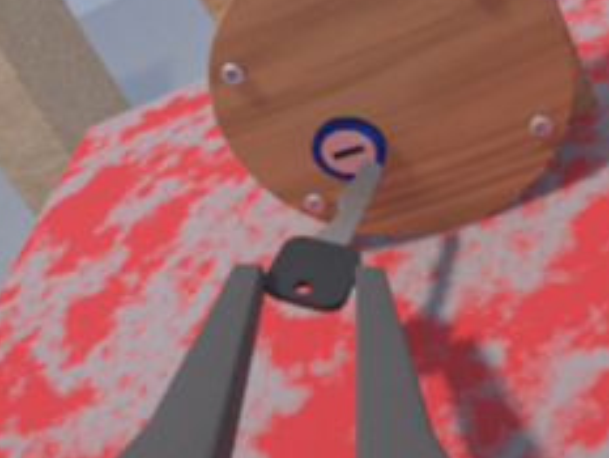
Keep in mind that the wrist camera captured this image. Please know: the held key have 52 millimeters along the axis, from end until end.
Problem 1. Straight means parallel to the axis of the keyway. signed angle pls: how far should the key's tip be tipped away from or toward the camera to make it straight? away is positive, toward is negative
+4°
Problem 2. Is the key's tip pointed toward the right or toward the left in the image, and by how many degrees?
Toward the right, 12°
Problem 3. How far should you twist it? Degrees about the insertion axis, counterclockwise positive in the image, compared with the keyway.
+26
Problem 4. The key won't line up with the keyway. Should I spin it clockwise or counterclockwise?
Spin it 26° counterclockwise.
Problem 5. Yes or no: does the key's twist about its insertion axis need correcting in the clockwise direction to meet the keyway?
No
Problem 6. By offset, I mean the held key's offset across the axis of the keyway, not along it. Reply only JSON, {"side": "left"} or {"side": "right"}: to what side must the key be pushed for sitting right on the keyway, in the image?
{"side": "left"}
